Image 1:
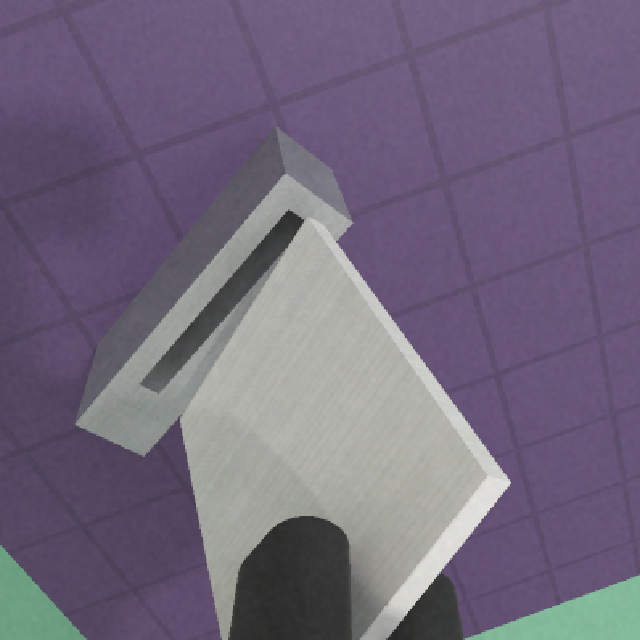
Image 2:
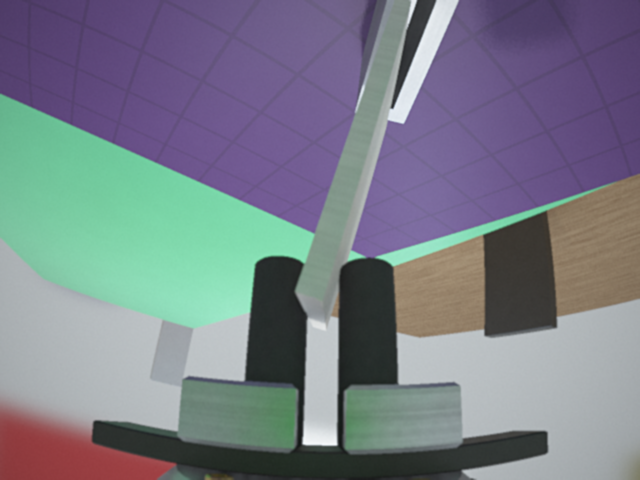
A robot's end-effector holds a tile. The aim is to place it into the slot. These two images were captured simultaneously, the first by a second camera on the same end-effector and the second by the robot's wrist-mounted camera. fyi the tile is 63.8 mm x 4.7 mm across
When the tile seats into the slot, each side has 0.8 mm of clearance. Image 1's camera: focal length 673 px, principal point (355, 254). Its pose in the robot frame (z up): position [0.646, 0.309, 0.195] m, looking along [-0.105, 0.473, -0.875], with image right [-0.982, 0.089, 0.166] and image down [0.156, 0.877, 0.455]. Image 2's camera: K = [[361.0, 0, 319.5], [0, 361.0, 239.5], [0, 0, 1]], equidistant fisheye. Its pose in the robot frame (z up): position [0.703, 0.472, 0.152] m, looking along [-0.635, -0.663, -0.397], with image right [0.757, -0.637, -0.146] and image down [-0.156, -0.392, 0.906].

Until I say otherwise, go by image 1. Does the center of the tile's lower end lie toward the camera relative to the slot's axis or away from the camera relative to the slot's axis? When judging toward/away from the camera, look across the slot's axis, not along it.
Toward

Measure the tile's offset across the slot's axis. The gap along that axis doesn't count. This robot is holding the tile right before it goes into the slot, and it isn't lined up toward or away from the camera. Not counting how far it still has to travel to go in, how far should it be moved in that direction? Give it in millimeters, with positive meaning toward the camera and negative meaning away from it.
-0.7 mm

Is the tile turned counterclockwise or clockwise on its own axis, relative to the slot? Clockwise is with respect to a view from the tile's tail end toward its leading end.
Counterclockwise

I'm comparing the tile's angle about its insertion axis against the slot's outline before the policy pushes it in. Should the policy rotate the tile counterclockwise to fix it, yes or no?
No.

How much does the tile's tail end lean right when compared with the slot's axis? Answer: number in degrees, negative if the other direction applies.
+10

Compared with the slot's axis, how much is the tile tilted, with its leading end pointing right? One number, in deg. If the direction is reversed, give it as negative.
-10

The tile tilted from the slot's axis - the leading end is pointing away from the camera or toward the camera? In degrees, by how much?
0°

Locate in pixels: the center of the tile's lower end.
(248, 324)

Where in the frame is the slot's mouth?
(220, 306)

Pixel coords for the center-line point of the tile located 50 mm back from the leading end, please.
(303, 465)

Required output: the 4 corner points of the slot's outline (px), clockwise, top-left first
(288, 209), (308, 222), (158, 394), (138, 384)

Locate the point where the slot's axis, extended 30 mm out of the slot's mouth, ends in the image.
(219, 376)

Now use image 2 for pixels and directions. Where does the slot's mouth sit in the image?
(408, 49)

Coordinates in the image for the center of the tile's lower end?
(390, 72)

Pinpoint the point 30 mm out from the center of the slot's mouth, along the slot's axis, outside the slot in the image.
(409, 104)

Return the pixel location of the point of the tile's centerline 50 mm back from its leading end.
(354, 193)

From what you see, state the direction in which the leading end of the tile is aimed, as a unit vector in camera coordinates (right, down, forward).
[0.30, -0.91, 0.30]

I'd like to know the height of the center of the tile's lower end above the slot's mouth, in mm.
10.2 mm

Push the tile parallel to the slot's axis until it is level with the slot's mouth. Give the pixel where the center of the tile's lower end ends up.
(391, 55)

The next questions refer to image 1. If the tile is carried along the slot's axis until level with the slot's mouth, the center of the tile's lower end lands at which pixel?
(247, 303)

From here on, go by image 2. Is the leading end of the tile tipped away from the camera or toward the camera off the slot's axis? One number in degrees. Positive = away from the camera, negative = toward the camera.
-4

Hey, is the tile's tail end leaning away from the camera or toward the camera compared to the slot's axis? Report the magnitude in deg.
Away, 4°
